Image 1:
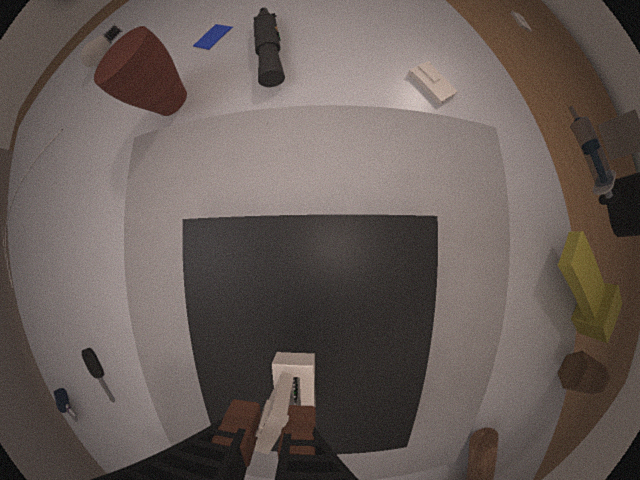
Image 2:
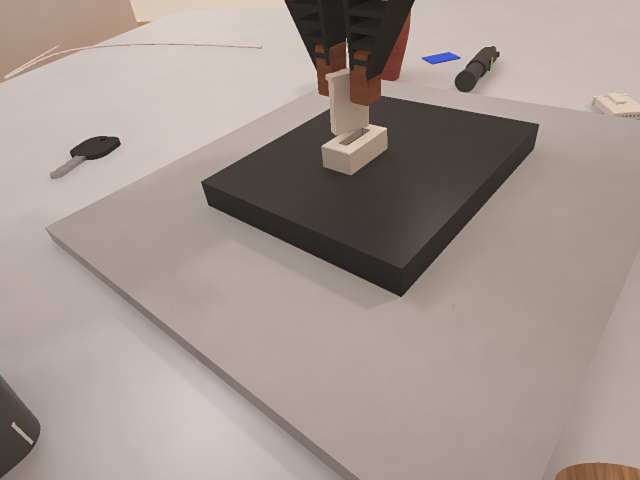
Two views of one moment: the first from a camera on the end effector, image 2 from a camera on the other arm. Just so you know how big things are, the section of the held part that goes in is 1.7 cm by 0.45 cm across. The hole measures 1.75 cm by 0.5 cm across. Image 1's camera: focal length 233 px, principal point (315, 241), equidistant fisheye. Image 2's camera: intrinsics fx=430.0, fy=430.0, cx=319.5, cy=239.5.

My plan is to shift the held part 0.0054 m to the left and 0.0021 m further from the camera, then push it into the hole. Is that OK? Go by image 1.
Not yet. That move goes the wrong way. Swing the held part's back end 2° to the left, pivoting on its leading end. Twist it 23° anticlockwise, as seen from its back end. Move the held part 0.0054 m to the right and 0.0021 m further from the camera. Then push it straight in.
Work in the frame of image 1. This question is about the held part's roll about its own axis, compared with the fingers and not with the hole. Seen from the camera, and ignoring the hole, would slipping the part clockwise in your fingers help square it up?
No
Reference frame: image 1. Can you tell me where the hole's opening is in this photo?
(293, 395)
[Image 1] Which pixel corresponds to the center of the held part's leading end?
(280, 389)
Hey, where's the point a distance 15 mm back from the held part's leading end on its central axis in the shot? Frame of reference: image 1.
(274, 414)
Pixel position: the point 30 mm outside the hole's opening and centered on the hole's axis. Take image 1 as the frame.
(281, 454)
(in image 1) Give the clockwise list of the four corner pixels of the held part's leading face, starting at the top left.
(282, 370), (294, 374), (278, 406), (267, 401)
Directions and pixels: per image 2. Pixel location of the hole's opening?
(354, 136)
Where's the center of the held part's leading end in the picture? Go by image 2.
(350, 128)
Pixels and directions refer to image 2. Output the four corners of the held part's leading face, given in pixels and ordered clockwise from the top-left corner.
(330, 132), (364, 122), (369, 125), (335, 135)
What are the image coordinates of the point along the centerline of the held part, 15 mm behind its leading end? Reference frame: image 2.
(349, 95)
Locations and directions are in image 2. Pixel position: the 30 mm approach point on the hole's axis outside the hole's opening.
(350, 64)
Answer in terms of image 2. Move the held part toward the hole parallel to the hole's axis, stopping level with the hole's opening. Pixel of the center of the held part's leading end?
(350, 131)
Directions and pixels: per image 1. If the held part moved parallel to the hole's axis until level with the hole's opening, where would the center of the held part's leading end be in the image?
(280, 387)
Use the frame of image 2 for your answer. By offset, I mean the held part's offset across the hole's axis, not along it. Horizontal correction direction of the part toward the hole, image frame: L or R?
R
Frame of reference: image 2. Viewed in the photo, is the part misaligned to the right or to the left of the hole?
Left
